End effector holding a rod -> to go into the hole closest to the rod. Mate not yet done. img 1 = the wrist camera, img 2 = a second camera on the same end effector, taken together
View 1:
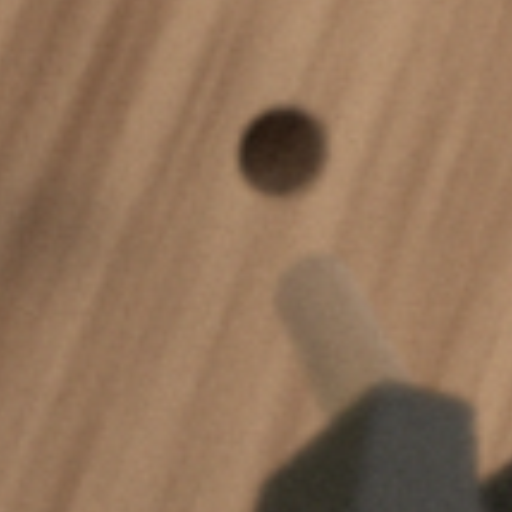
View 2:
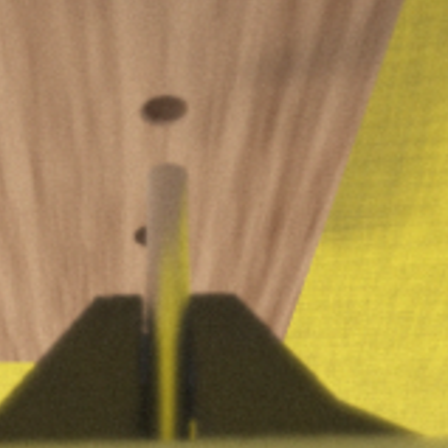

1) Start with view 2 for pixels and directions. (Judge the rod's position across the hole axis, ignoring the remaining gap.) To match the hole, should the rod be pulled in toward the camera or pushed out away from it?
Pushed out
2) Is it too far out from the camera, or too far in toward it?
Too far in toward the camera, 4 mm.
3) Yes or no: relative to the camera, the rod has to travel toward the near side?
No
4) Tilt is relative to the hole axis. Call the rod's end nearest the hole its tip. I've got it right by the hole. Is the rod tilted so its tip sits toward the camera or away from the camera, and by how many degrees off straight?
Tip away from the camera, 6°
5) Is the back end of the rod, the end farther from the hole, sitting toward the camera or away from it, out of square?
Toward the camera
